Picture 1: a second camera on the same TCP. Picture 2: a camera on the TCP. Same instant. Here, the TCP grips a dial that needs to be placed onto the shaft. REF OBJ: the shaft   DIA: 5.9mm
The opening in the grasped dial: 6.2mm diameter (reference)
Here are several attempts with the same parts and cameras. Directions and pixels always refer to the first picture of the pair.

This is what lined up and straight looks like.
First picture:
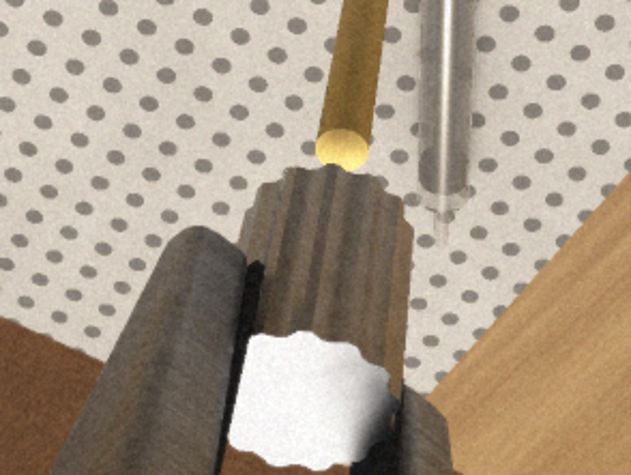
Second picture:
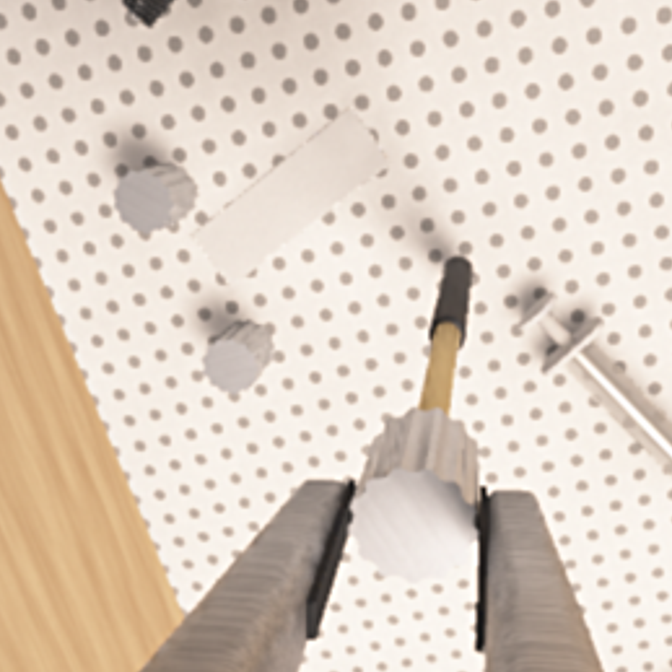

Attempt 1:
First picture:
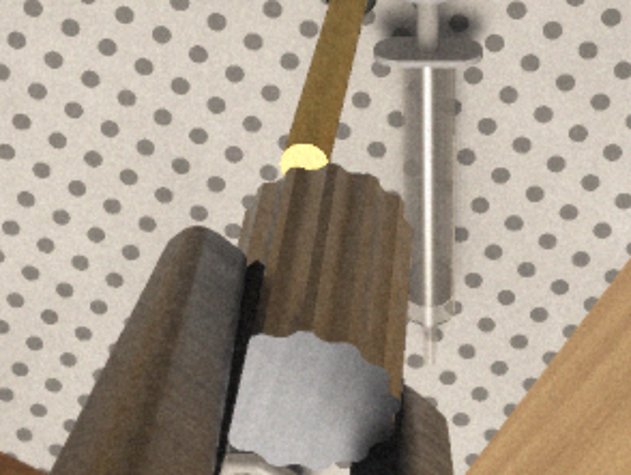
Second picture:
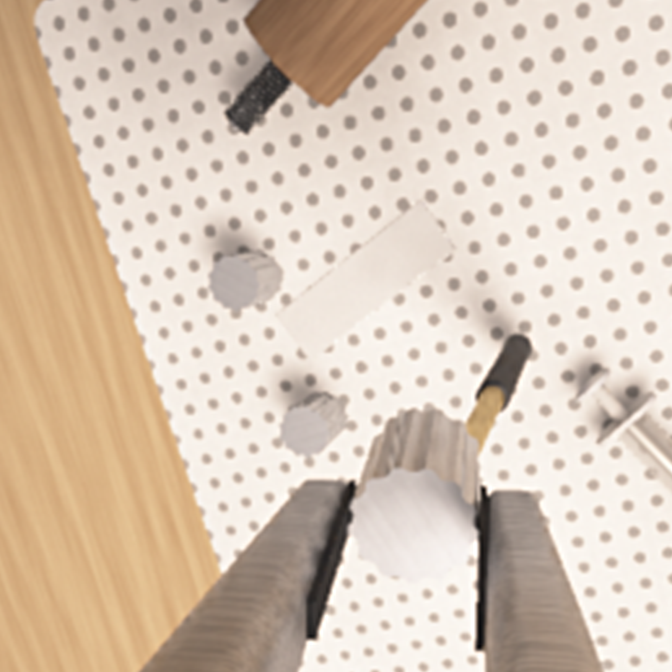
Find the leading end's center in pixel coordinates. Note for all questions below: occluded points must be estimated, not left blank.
(328, 230)
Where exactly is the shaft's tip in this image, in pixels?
(304, 165)
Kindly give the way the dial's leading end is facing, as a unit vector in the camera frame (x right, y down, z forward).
[0.05, -0.51, 0.86]

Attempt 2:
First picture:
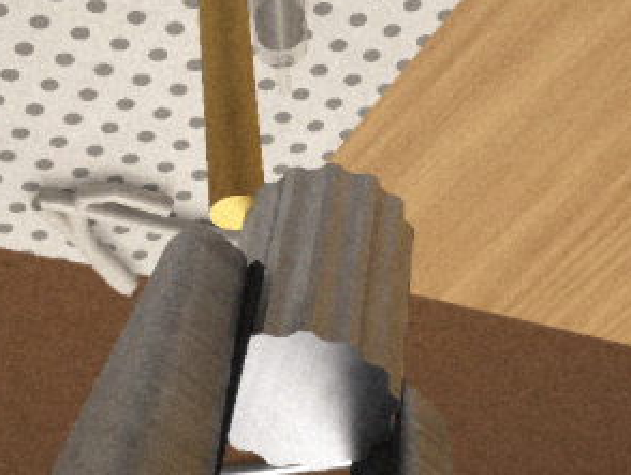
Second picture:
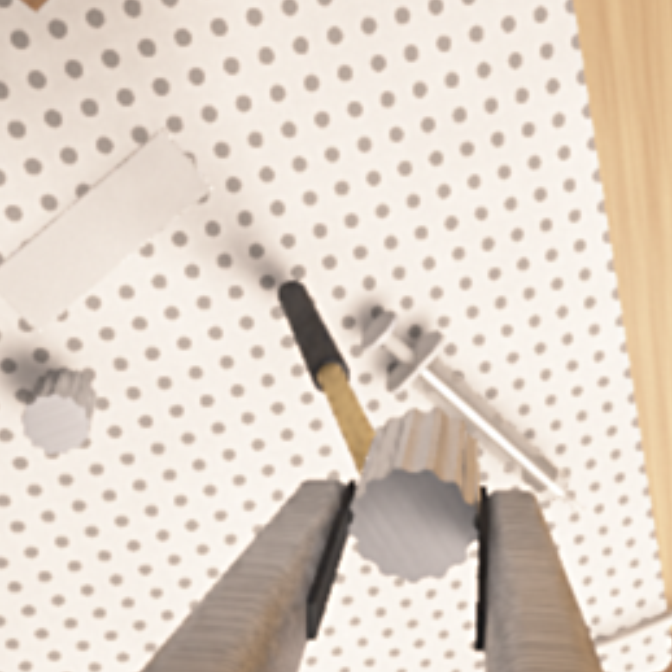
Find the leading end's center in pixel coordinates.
(328, 230)
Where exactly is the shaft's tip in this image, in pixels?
(238, 212)
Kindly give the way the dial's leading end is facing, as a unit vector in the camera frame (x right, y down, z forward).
[0.05, -0.51, 0.86]

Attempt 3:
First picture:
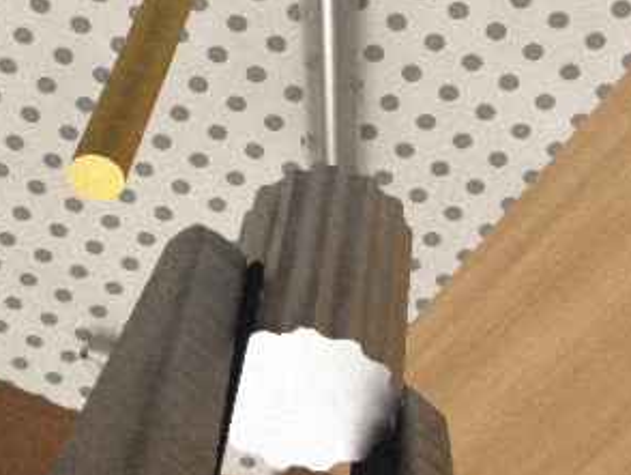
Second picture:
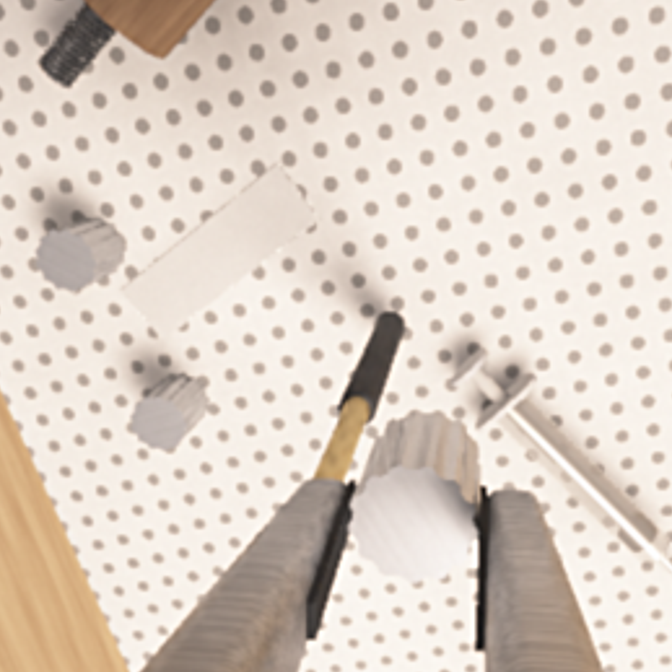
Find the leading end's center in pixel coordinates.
(327, 233)
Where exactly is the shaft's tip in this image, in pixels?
(95, 177)
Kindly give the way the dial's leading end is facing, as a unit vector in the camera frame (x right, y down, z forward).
[0.04, -0.49, 0.87]
